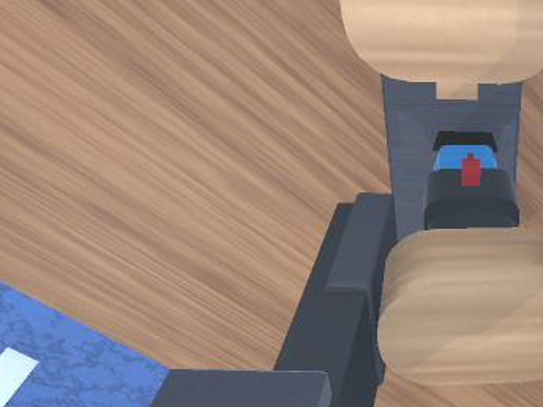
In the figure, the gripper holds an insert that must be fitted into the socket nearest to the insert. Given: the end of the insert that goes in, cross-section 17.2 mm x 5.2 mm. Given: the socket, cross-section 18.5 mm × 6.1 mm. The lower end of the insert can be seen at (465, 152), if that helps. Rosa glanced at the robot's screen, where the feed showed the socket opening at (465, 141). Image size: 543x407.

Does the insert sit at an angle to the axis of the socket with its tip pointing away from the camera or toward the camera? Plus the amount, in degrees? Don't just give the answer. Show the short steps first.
Tip at (465, 152)
50 mm back along its center line: (475, 264)
If it were straight, that would be at (456, 274)
The difference has a component of 10.9 px toward the camera
At about 3.74 px/mm, that's 10.9 / 3.74 = 2.9 mm
Its rear end leans asin(2.9 / 50) = 3° that way, so its tip points away from the camera
=> Away, 3 deg

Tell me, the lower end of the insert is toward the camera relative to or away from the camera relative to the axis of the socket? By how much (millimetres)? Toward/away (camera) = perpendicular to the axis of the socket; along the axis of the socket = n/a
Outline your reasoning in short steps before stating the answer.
Tip at (465, 152), socket at (465, 141)
Gap along the axis ≈ 1.9 mm
Pushed straight in, it lands at (465, 149)
Its miss has a component of 7.3 px away from the camera
Scale that way ≈ 3.25 px/mm
Offset = 7.3 / 3.25 = 2.2 mm
=> Away, 2.2 mm

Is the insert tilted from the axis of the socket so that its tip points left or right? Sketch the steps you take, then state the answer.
Tip at (465, 152)
50 mm back along its center line: (475, 264)
If it were straight, that would be at (456, 274)
The difference has a component of 18.0 px right
At about 4.96 px/mm, that's 18.0 / 4.96 = 3.6 mm
Its rear end leans asin(3.6 / 50) = 4° that way, so its tip points left
=> Left
